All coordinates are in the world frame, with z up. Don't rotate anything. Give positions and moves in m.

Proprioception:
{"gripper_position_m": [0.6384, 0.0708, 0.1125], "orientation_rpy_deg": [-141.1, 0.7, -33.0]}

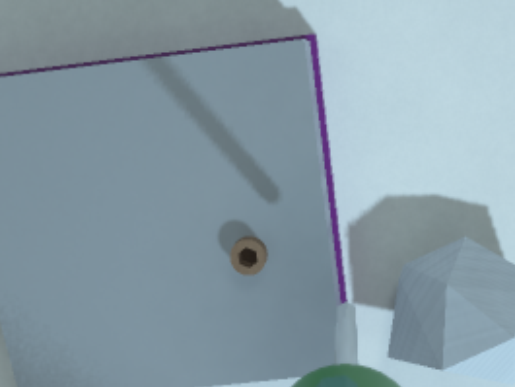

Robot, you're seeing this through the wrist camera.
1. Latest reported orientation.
[-141.1, 0.7, -33.0]
